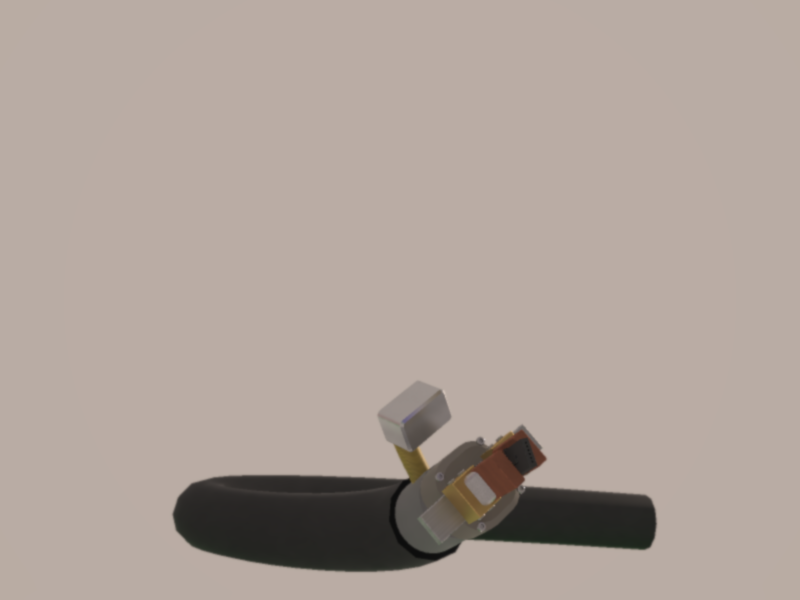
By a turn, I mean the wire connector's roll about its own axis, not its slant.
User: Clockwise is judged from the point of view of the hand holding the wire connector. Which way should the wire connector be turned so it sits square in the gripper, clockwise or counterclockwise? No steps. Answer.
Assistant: clockwise
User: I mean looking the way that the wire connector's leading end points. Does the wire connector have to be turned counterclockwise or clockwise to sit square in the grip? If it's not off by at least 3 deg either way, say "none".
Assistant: clockwise
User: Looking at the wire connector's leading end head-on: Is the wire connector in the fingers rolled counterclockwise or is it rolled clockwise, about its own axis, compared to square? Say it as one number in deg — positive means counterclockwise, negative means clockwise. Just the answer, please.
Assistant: -26
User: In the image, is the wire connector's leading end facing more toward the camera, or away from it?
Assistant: toward
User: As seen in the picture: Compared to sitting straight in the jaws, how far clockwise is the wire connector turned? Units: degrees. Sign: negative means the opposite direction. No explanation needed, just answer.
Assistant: 26
